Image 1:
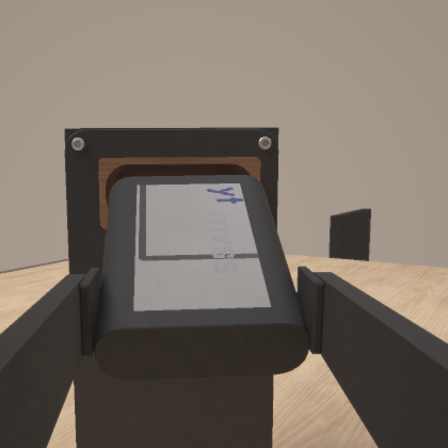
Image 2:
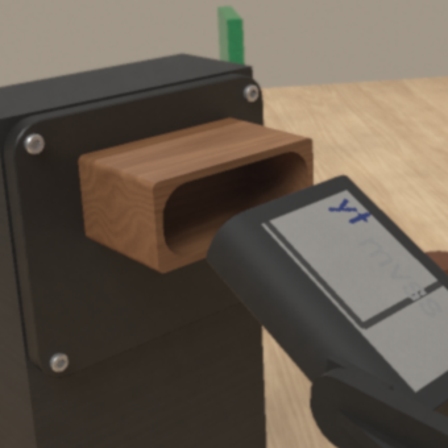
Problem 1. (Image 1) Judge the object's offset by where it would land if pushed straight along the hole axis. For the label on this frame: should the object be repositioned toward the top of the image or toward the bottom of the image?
Top

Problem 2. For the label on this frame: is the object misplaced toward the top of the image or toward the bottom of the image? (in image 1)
Bottom

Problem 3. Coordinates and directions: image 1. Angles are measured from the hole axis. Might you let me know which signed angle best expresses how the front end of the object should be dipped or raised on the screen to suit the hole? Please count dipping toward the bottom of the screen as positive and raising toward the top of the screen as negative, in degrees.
+31°

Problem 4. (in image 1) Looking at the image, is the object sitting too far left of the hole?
No

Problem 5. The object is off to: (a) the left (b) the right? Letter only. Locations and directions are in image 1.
b

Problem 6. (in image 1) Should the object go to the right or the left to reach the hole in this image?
The left

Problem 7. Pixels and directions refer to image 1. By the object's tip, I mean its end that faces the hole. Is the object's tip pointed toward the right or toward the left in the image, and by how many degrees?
Toward the left, 2°

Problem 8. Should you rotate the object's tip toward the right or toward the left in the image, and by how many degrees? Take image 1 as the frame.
Toward the right, 2°

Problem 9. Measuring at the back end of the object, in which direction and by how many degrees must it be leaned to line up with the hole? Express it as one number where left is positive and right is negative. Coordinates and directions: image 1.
+2°
